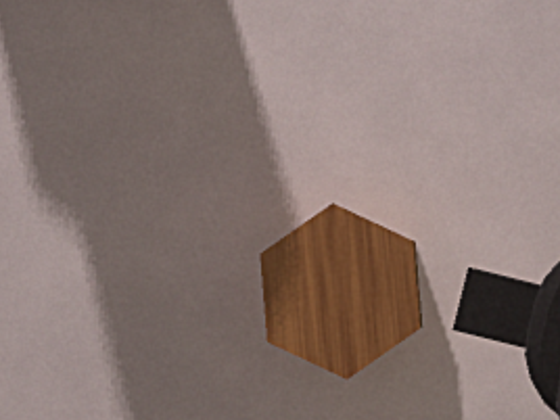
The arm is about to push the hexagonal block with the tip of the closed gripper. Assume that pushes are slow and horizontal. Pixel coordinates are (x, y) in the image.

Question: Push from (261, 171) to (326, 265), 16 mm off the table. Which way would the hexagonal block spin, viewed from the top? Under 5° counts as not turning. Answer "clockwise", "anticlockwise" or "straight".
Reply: straight

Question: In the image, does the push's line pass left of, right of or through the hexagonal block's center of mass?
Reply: Through it

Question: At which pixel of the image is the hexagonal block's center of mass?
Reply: (342, 290)
